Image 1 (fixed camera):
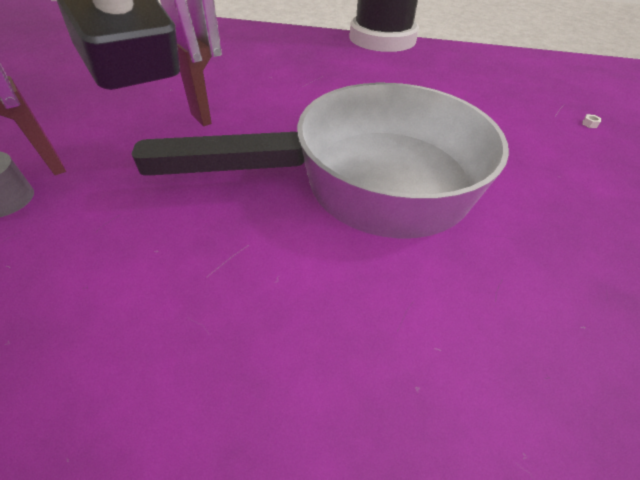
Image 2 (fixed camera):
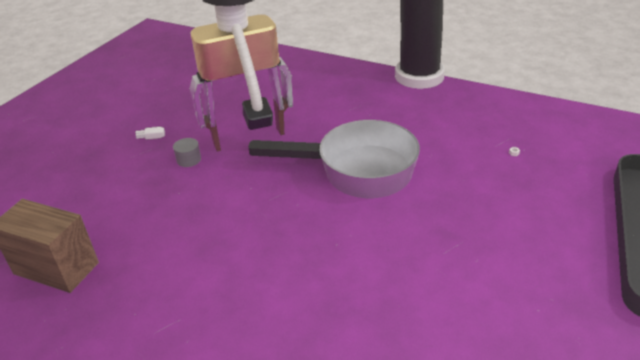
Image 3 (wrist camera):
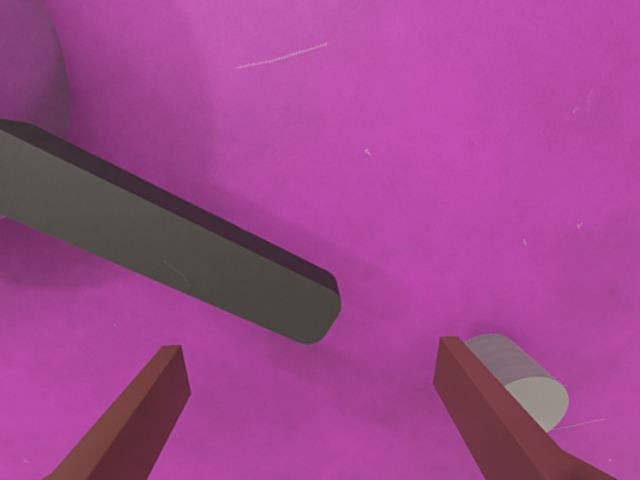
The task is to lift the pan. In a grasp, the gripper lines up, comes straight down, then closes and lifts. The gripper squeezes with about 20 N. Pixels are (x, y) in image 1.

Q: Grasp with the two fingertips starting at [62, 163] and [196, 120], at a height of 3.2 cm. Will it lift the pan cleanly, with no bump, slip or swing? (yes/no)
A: no
